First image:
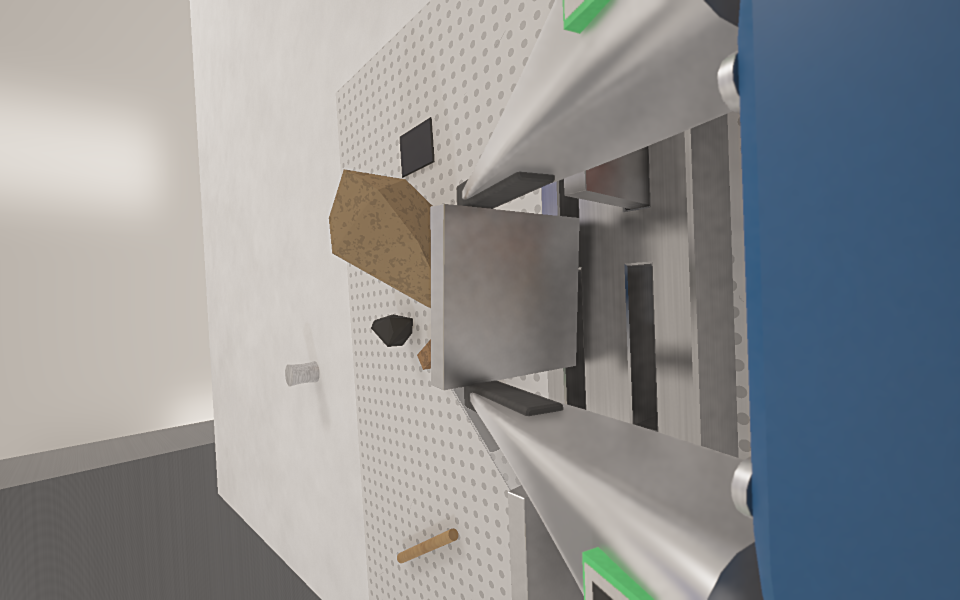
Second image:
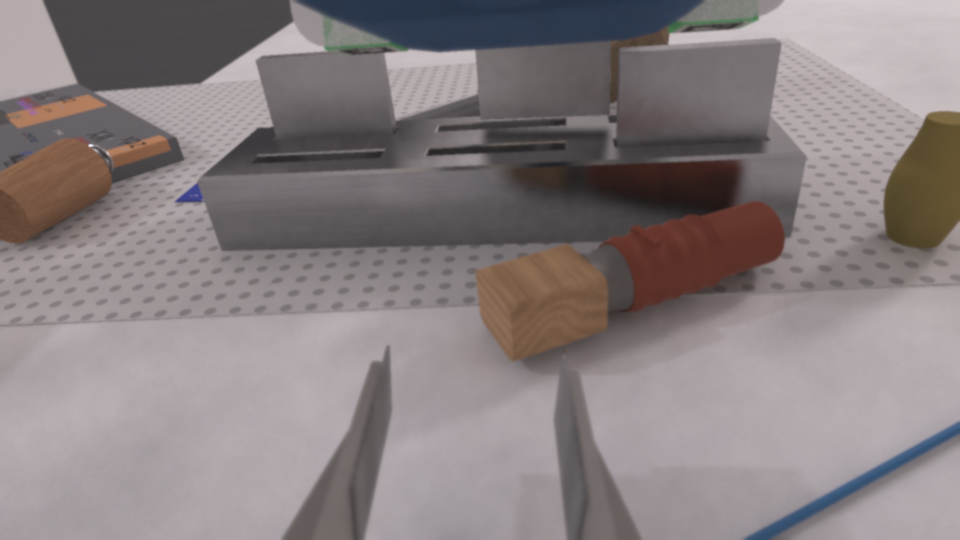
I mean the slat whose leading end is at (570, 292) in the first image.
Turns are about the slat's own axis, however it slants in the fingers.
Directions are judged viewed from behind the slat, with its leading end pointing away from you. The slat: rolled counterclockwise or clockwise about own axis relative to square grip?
Clockwise
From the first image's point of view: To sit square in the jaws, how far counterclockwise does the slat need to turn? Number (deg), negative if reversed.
5
